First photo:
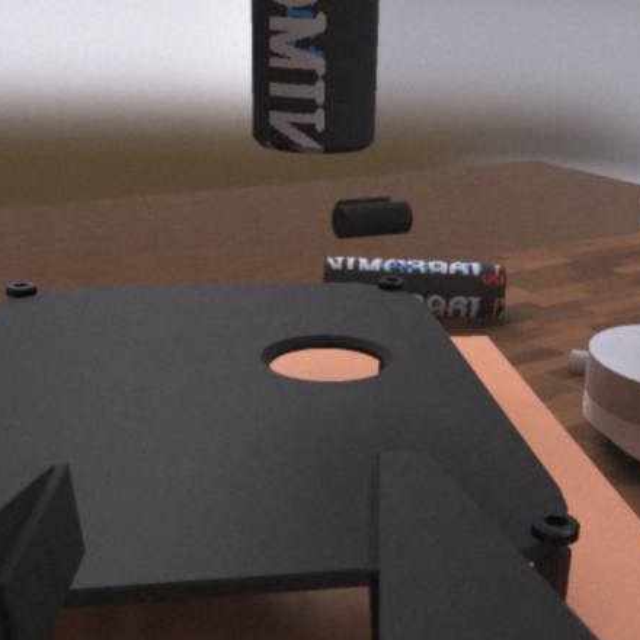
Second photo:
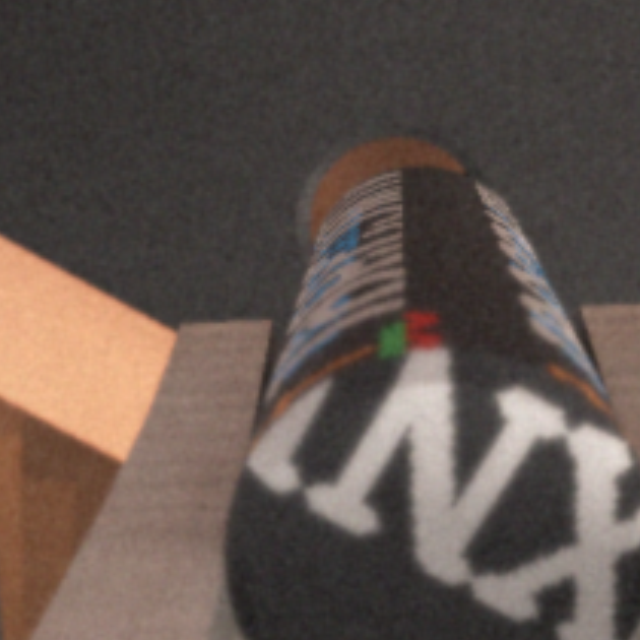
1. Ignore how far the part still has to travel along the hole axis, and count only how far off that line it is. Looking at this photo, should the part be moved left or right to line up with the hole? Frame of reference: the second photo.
It should be moved left.
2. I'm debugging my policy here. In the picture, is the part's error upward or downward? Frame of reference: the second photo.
Upward
